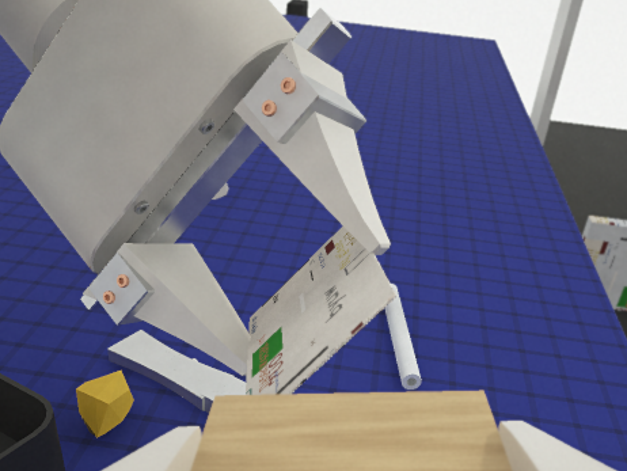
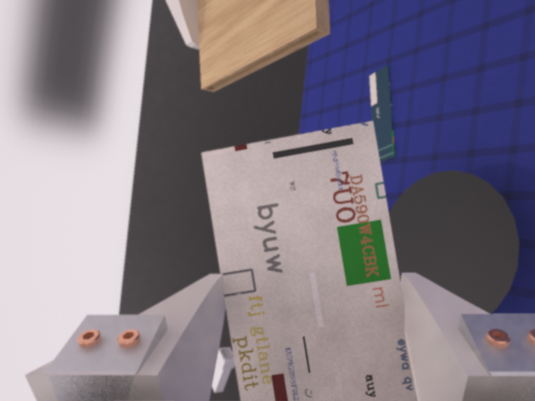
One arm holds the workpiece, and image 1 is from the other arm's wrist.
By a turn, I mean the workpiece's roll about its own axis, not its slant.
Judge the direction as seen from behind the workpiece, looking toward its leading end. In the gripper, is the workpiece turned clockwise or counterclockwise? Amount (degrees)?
counterclockwise, 3 degrees
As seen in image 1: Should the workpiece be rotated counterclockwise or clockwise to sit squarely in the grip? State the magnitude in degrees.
counterclockwise, 3 degrees
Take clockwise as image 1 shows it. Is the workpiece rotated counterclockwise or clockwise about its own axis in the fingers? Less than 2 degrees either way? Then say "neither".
clockwise
